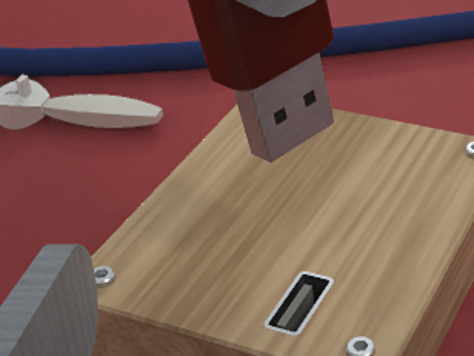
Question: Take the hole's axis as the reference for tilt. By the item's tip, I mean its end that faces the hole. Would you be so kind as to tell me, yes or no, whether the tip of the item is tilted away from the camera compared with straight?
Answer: No

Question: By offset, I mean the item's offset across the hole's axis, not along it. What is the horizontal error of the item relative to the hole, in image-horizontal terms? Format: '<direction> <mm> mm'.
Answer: right 1.8 mm

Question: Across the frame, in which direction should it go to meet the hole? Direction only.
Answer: left

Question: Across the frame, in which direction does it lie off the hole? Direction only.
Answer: right

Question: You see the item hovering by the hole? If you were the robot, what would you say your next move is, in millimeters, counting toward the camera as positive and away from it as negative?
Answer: +6.3 mm

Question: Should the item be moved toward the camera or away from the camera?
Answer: toward the camera

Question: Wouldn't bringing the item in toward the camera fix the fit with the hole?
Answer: Yes

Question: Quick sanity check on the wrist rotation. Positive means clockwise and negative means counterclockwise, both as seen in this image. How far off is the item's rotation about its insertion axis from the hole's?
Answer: 23°

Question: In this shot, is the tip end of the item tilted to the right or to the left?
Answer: It's tilted to the right.
